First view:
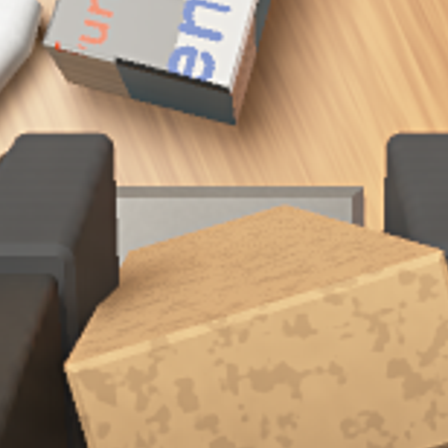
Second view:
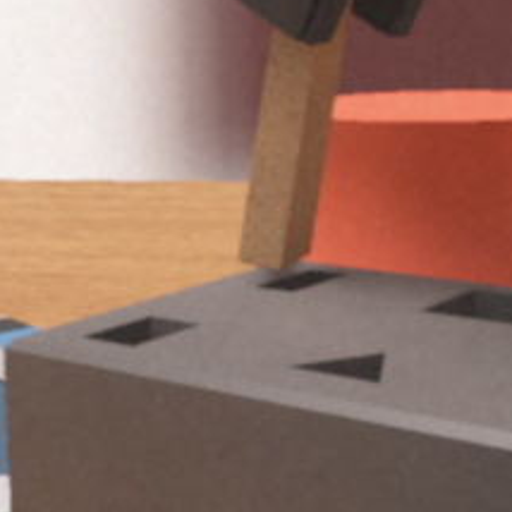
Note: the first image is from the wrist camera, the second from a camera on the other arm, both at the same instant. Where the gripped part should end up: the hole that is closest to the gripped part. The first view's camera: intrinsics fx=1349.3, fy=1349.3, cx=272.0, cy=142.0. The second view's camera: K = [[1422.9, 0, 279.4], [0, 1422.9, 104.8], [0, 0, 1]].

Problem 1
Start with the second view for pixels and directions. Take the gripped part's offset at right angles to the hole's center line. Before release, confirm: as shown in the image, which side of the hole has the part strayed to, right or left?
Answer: Left
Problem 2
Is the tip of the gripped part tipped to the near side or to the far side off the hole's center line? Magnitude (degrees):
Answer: far side, 2°
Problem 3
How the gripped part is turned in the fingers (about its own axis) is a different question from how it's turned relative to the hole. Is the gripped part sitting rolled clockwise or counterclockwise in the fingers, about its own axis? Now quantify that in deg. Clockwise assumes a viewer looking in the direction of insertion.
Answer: counterclockwise, 17°
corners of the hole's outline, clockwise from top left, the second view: (253, 286), (310, 269), (349, 274), (293, 292)
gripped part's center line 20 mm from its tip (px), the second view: (291, 151)
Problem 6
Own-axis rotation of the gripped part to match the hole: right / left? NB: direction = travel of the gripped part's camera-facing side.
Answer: left
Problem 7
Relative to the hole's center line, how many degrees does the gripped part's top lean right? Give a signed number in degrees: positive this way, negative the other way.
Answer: 10
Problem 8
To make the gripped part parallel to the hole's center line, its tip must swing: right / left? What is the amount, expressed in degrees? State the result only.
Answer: right, 10°
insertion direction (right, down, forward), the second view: [0.02, 1.00, 0.09]
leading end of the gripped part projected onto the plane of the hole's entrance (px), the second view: (274, 276)
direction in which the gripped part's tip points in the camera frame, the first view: [-0.07, 0.02, 1.00]
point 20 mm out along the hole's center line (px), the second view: (299, 170)
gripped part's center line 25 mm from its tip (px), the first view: (228, 285)
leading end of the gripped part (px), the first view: (218, 265)
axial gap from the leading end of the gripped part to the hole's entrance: 3.3 mm
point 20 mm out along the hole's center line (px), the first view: (207, 316)
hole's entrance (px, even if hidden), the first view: (216, 328)
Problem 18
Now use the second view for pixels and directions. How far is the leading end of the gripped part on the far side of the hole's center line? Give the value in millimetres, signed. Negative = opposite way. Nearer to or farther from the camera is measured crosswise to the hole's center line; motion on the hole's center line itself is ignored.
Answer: 4.0
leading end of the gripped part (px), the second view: (274, 258)
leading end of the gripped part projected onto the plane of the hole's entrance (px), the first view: (219, 268)
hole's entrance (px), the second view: (302, 280)
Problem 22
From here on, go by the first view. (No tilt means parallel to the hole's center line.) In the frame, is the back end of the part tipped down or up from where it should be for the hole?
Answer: down
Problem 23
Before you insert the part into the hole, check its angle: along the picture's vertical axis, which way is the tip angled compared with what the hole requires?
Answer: Up
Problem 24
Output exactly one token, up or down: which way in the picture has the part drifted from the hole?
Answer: up
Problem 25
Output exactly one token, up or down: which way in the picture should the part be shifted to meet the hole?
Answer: down
